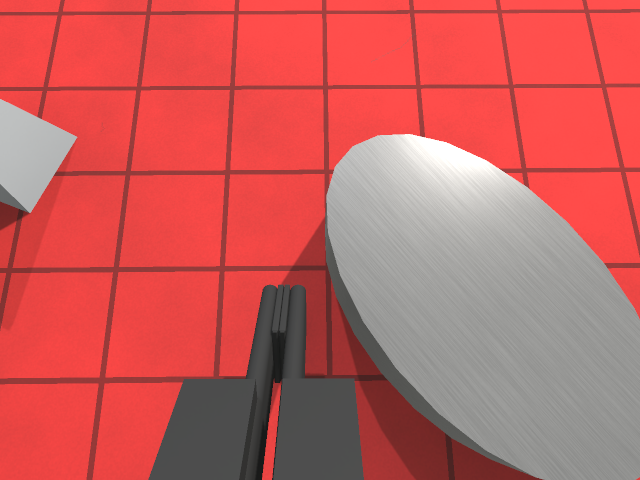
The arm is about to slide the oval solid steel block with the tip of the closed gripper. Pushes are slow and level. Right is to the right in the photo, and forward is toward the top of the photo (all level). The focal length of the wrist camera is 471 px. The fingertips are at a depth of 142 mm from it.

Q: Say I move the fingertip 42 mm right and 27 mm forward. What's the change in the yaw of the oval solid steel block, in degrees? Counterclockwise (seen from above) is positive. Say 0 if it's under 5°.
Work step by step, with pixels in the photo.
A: The push goes from (285, 308) to (418, 226).
In the photo, it goes mostly right.
The center of mass is at (468, 301). Projected to the push's height, it's at (472, 299).
The push's line passes above the center of mass.
Pushing right, above the center of mass, turns it clockwise.
Answer: -29
